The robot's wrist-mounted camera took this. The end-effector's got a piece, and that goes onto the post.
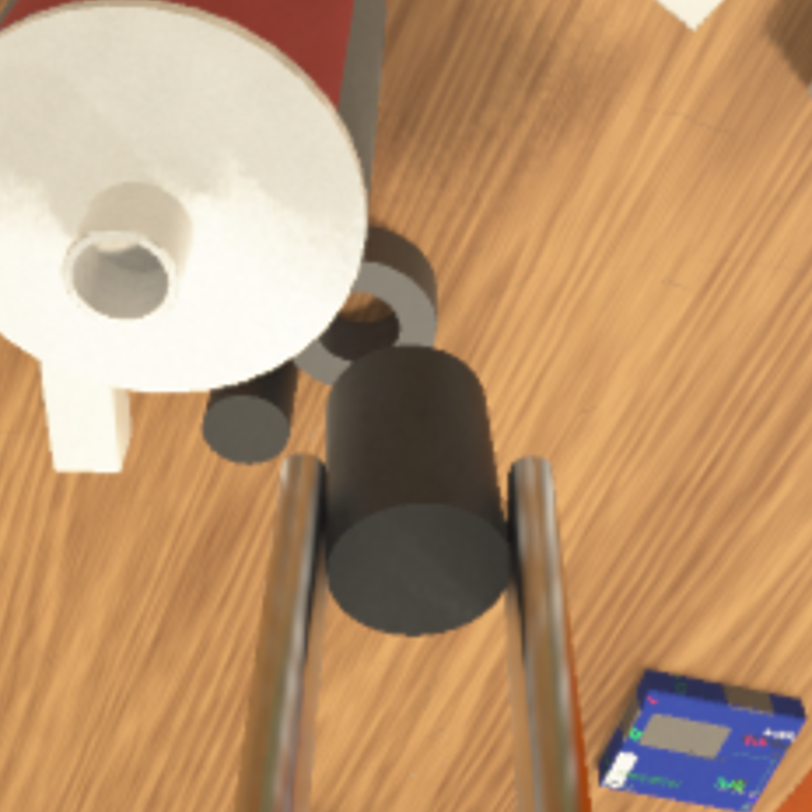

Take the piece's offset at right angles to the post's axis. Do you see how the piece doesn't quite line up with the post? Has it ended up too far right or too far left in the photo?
It's ended up too far right.
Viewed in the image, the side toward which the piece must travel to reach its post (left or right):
Left
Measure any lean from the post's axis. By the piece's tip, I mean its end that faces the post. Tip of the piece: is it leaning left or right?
Left.
